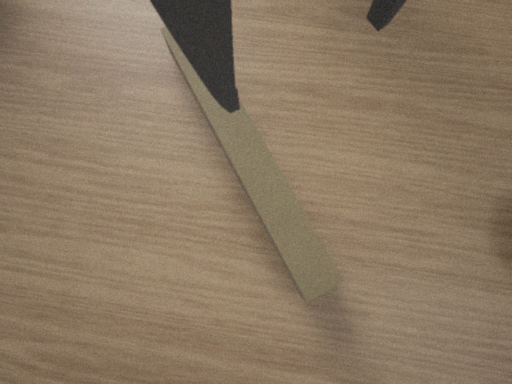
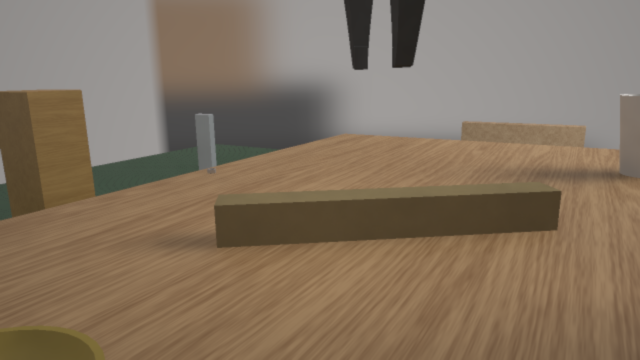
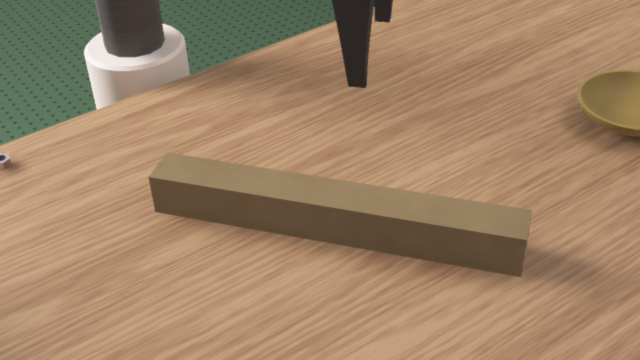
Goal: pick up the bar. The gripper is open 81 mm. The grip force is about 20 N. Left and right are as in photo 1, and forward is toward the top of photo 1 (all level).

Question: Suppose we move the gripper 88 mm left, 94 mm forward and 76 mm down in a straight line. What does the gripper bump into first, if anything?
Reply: Nothing
